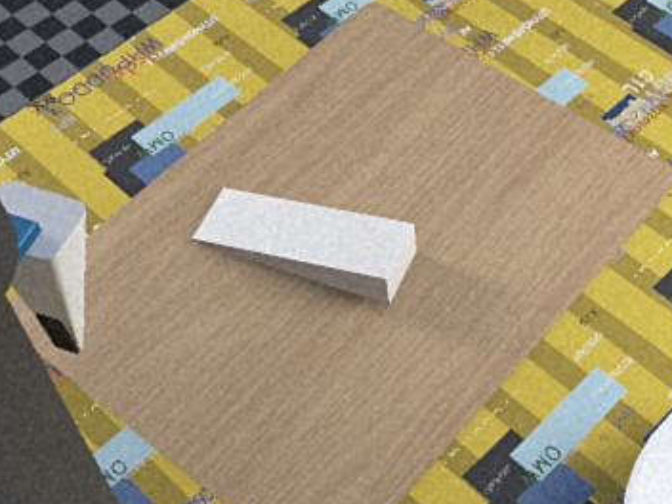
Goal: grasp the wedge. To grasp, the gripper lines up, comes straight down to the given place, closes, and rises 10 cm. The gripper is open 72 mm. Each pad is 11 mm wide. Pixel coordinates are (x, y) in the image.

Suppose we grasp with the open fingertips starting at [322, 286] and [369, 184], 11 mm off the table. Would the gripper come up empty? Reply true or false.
false
